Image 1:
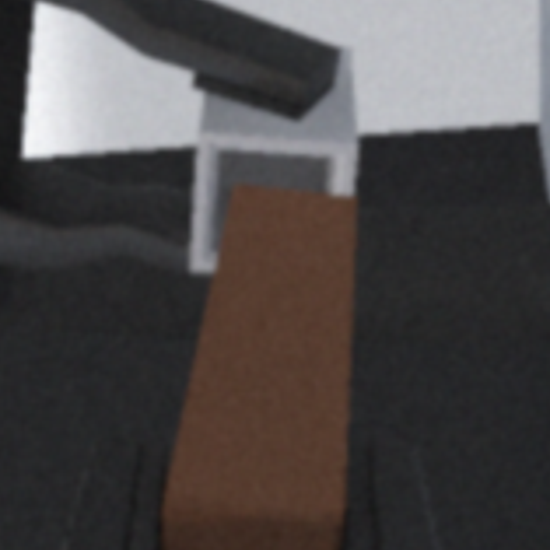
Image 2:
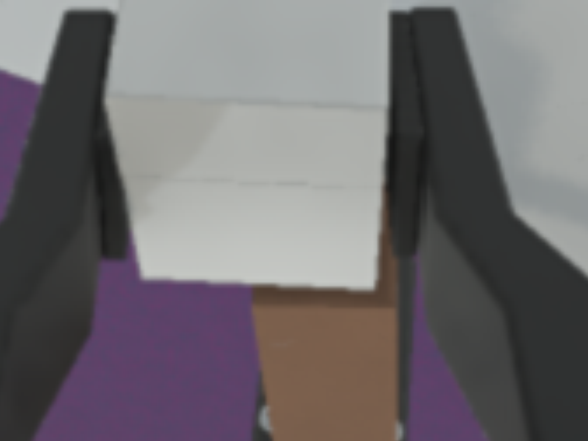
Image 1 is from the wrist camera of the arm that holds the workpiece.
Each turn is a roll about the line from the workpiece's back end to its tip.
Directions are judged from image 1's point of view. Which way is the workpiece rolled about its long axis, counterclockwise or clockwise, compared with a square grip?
clockwise
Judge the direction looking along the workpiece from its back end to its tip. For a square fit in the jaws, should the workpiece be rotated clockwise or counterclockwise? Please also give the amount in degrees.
counterclockwise, 3 deg
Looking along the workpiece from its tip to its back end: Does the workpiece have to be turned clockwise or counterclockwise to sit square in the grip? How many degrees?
clockwise, 3 deg
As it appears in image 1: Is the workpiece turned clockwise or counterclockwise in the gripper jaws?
clockwise
